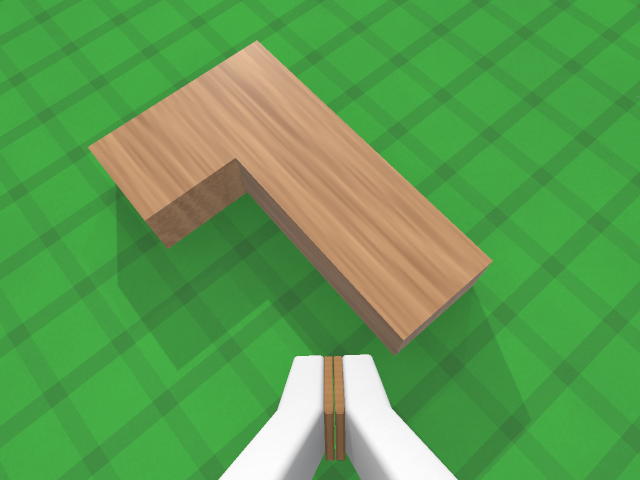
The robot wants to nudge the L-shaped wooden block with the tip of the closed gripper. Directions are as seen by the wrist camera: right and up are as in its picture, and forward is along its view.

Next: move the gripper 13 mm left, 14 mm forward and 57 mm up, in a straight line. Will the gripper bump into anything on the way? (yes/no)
yes
